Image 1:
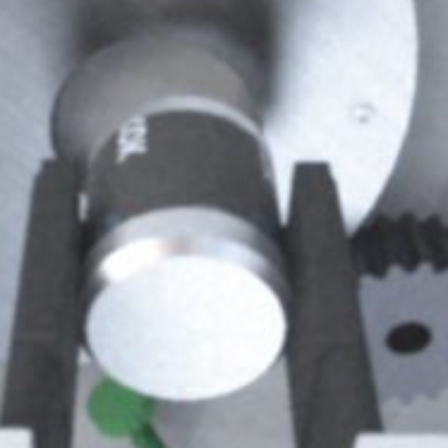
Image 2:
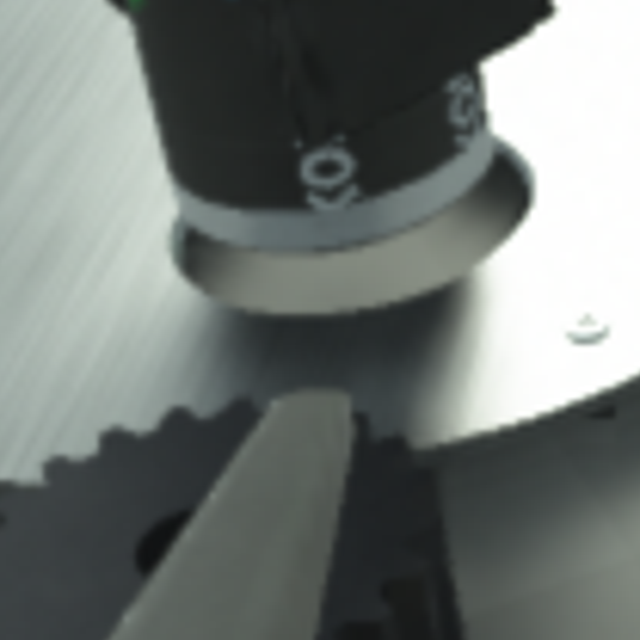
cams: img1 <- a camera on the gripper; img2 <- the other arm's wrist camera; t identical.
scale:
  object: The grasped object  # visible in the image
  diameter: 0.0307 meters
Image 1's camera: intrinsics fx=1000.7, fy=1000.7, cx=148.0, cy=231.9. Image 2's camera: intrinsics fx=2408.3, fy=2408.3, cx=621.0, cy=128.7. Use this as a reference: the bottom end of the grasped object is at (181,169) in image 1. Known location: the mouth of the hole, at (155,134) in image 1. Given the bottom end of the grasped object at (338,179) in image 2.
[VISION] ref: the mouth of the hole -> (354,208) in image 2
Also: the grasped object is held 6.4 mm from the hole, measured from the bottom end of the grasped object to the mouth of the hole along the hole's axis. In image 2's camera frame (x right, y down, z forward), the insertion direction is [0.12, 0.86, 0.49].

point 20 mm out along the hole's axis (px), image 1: (155,204)
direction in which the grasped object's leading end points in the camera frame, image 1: [0.01, -0.62, 0.78]
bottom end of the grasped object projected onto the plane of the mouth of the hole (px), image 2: (350,236)
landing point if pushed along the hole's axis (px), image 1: (180,148)

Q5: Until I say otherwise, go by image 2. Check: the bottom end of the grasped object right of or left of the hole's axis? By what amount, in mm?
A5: left, 1 mm

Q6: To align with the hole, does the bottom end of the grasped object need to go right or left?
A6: right

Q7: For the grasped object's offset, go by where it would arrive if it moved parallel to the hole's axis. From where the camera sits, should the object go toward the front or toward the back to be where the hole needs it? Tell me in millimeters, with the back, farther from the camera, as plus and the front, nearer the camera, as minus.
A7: +5 mm

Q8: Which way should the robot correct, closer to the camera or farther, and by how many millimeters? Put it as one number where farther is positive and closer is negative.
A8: +5 mm

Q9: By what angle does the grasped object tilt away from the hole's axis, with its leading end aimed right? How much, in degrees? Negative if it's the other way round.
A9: 0.0

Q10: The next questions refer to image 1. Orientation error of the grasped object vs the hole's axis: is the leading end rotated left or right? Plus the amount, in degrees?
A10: 0.0°
